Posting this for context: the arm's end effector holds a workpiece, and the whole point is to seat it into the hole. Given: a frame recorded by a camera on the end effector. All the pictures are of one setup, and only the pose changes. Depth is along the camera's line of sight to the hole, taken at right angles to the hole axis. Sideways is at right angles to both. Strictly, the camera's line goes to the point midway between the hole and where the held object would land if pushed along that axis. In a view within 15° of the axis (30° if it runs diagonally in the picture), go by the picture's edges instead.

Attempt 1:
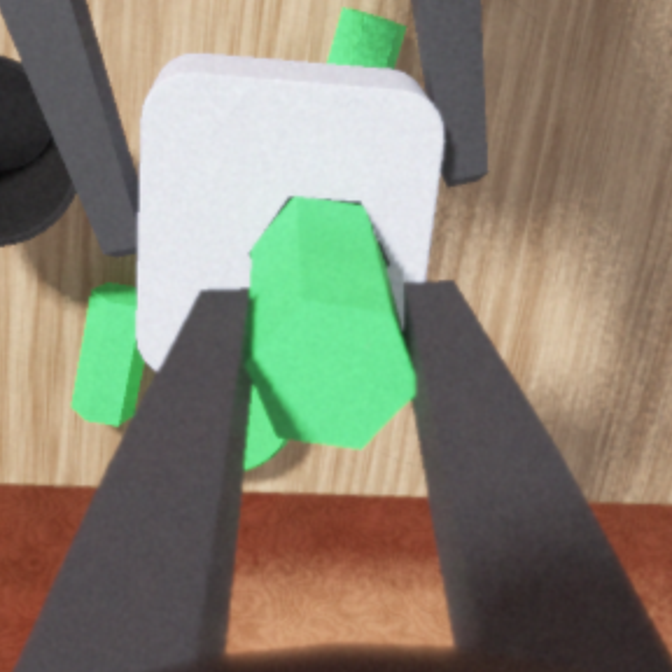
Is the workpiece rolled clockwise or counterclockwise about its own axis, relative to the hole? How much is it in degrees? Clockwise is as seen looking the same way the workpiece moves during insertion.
5° clockwise

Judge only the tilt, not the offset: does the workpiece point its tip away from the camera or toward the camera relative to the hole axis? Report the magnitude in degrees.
1° toward

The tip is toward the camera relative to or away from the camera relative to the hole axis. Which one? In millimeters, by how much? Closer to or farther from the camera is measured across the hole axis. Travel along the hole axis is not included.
0.3 mm toward

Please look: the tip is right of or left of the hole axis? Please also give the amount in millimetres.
0.0 mm
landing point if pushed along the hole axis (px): (319, 257)

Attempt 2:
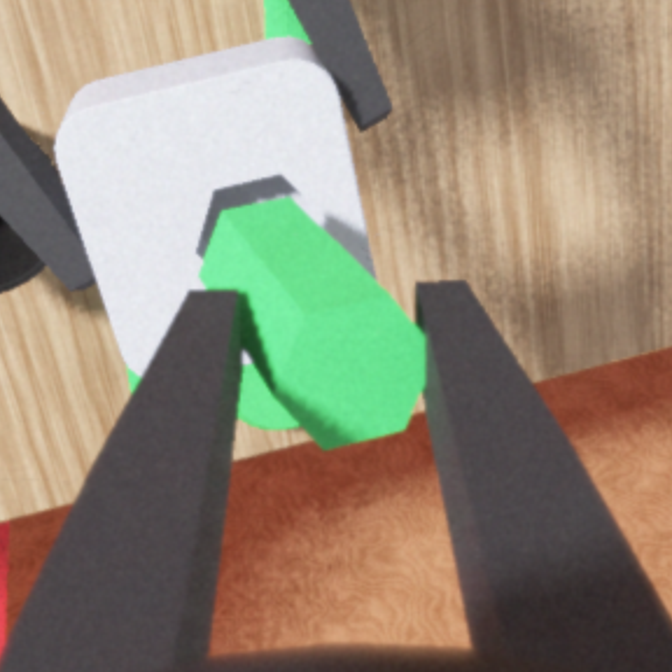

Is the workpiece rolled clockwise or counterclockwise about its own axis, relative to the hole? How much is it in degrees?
6° clockwise

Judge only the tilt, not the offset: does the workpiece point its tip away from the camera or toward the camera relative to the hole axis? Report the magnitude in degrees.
1° away

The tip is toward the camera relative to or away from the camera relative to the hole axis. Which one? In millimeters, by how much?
0.2 mm toward

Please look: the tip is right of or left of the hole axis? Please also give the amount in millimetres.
0.0 mm
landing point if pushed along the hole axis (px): (261, 236)

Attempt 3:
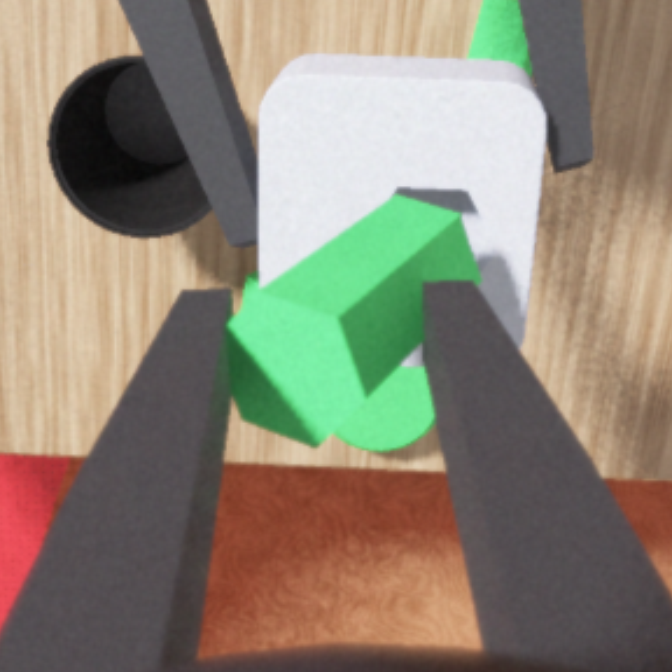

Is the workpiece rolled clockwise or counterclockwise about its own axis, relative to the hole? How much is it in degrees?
8° clockwise

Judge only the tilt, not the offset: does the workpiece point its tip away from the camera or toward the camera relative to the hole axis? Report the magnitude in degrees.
1° toward

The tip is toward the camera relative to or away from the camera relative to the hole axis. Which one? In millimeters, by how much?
1.8 mm toward

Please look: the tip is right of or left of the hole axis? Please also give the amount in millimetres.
2.0 mm left
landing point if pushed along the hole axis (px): (418, 235)

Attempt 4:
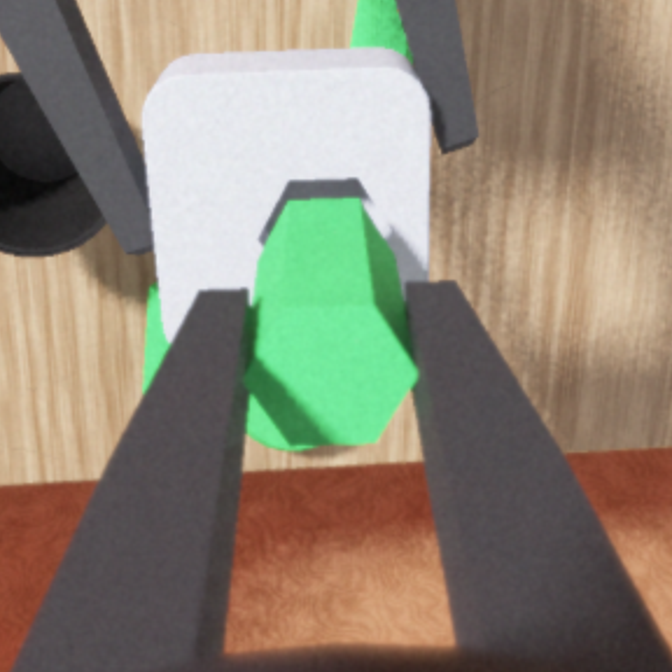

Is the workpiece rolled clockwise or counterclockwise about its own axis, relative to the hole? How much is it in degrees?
0°

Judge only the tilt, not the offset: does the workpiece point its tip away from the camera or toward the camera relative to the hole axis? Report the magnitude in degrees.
0°

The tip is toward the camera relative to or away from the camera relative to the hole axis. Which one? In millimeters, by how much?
0.0 mm

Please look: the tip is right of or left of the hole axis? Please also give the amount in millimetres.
0.0 mm
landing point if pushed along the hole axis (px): (325, 236)

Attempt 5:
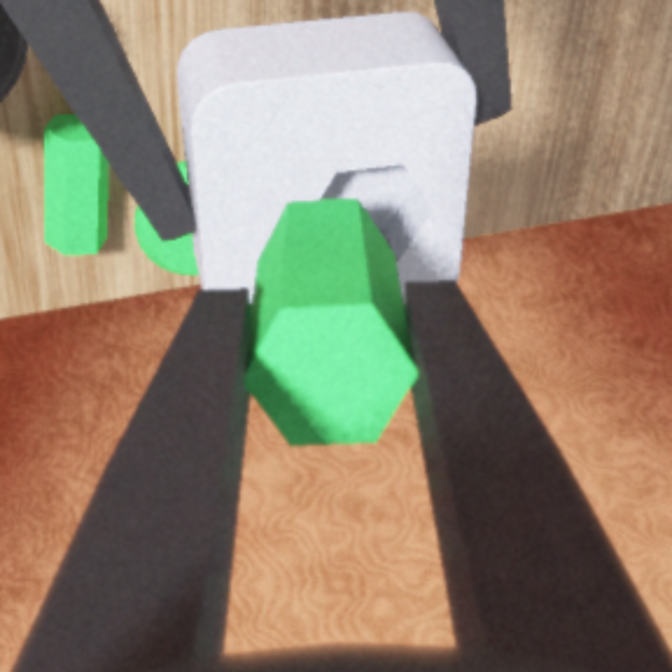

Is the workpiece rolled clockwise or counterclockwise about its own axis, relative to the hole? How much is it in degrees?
1° counterclockwise

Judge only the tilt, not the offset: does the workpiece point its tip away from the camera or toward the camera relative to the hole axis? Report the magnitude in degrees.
19° away

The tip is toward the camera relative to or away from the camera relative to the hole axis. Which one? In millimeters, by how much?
6.4 mm toward

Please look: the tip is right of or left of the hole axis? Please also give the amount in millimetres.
9.8 mm left
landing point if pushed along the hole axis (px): (309, 212)

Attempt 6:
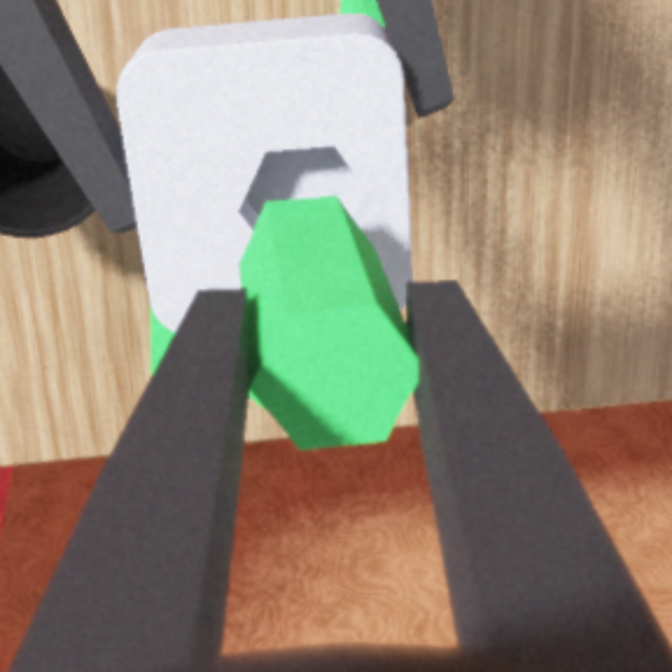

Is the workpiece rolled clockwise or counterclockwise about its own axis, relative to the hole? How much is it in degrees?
0°

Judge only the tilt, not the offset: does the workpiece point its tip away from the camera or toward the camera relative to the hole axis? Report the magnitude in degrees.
1° away

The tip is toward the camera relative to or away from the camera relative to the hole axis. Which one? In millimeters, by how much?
4.0 mm away

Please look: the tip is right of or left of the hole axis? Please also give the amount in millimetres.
0.3 mm right
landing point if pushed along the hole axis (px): (307, 226)

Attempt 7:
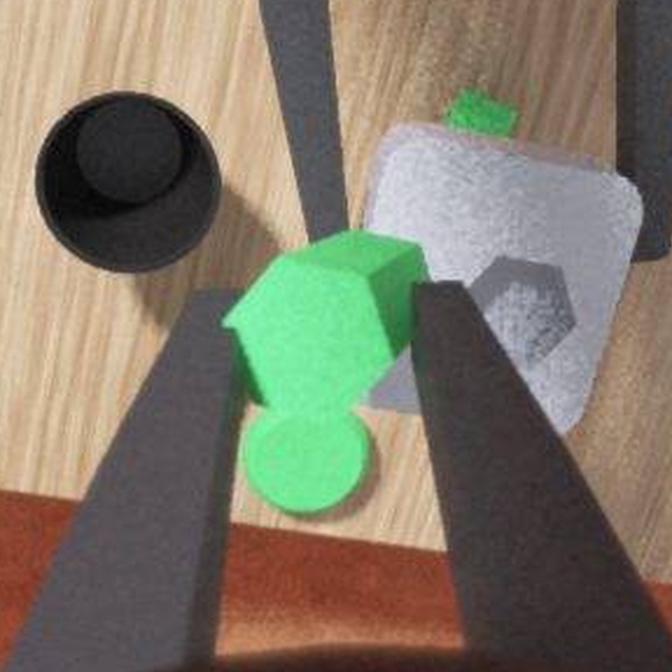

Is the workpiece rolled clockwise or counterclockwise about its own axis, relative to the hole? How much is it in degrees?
1° counterclockwise

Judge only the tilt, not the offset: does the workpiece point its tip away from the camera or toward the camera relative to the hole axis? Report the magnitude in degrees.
15° away

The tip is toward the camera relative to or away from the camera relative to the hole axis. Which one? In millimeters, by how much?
21.1 mm toward

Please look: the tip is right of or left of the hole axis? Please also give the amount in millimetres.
22.6 mm left
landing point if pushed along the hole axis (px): (368, 264)

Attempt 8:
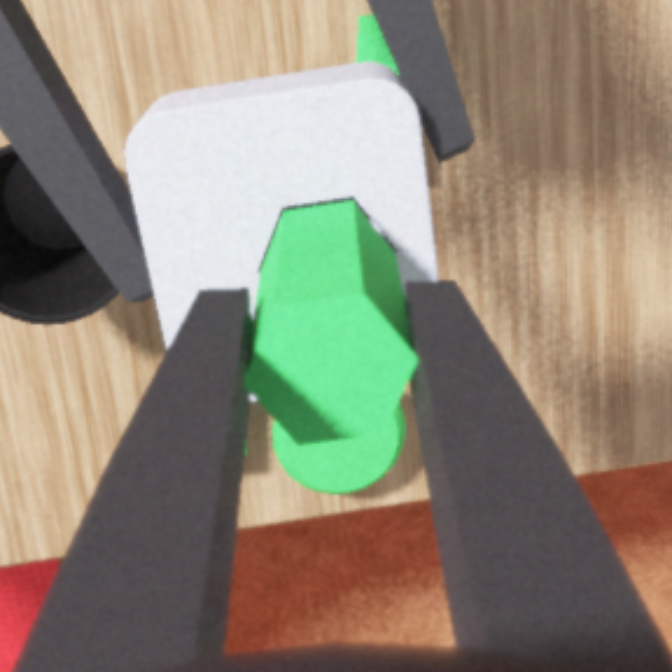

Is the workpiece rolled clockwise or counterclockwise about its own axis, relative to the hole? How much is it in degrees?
0°

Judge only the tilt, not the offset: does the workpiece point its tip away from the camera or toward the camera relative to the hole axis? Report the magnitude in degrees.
0°

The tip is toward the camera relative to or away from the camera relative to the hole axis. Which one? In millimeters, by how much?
0.1 mm toward

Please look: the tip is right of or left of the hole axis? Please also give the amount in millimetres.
0.0 mm
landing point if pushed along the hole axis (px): (327, 260)
